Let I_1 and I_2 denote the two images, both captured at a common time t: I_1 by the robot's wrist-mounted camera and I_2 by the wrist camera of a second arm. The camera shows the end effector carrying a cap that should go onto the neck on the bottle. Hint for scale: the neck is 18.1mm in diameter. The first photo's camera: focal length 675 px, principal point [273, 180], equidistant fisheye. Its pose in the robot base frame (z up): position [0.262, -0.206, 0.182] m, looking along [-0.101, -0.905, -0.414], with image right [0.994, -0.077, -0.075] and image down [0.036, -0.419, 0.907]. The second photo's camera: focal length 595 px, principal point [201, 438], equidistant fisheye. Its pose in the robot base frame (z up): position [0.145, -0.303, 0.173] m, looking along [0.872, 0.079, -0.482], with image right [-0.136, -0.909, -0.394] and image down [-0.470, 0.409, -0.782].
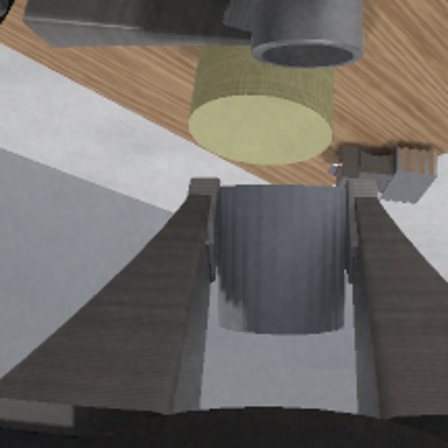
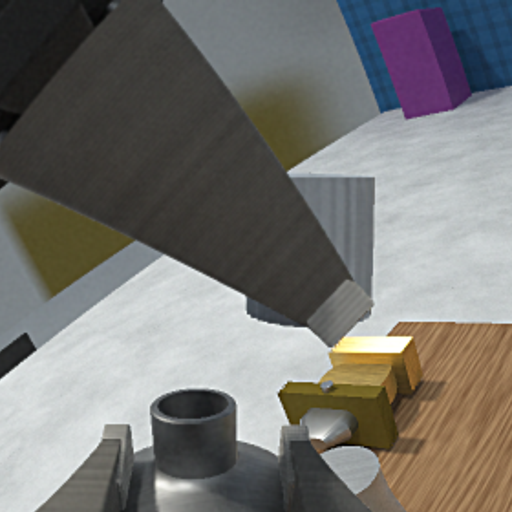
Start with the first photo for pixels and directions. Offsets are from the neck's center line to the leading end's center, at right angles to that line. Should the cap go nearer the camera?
Yes
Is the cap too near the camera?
No
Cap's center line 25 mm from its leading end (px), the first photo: [281, 318]
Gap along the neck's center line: 20.0 mm
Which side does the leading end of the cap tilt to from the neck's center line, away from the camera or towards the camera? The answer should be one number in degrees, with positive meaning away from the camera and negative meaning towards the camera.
0
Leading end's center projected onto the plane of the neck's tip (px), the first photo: [284, 85]
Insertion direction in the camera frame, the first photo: [0.01, -1.00, 0.07]
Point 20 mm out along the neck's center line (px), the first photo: [306, 180]
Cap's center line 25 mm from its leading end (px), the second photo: [308, 181]
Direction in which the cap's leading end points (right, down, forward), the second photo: [0.05, 0.89, 0.45]
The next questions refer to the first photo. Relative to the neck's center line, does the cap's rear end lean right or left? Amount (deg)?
0°
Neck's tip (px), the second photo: [192, 404]
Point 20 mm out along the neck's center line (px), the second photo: [187, 310]
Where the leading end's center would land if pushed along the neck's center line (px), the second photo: [306, 404]
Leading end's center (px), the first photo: [283, 188]
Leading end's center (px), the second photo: [308, 310]
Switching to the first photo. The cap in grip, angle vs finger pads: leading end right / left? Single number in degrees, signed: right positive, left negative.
0
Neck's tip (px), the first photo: [307, 56]
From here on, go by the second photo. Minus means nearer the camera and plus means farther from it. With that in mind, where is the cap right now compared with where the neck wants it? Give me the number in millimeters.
-0.9 mm
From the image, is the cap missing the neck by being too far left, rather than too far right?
No
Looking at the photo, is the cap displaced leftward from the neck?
No
